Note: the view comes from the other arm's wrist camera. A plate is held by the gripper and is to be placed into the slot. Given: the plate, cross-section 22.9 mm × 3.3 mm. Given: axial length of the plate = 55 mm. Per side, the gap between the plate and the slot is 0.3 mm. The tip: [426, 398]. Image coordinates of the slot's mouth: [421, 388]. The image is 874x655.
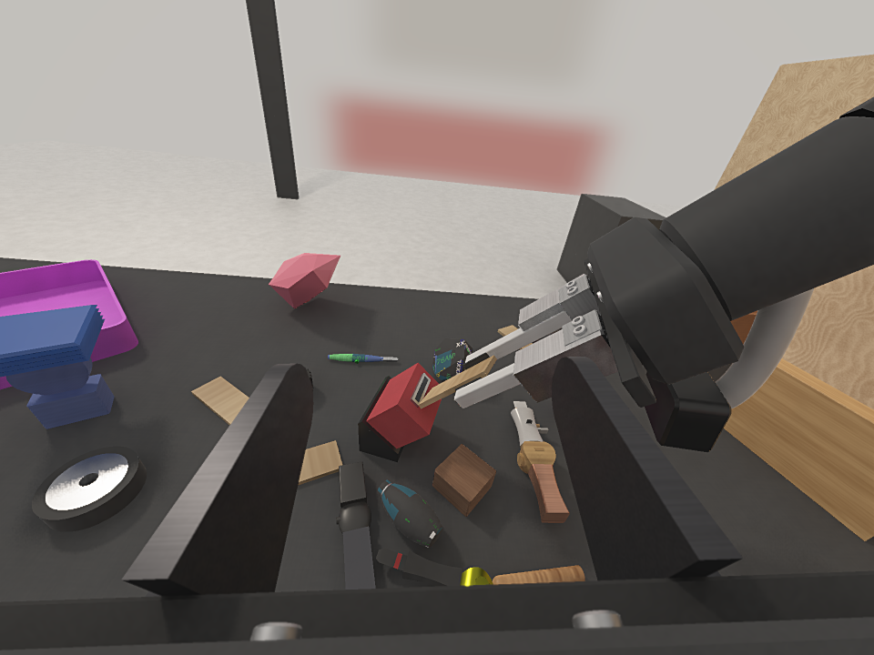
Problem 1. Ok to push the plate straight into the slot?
No. Turn the plate 14° counterclockwise, as seen from its tail end. Shift the plate 7 mm up in the image. Then slide it straight in.
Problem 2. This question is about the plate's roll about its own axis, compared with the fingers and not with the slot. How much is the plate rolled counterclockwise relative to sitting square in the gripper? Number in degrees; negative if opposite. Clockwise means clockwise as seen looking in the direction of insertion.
-14
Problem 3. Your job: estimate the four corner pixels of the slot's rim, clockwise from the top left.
[424, 375], [428, 379], [418, 402], [414, 398]
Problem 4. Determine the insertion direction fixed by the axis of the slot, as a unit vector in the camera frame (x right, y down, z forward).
[-0.71, 0.47, 0.52]
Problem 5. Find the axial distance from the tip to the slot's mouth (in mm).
0 mm
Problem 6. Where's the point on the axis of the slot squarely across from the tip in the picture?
[422, 388]
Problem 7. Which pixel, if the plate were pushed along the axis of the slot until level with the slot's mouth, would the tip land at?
[426, 398]
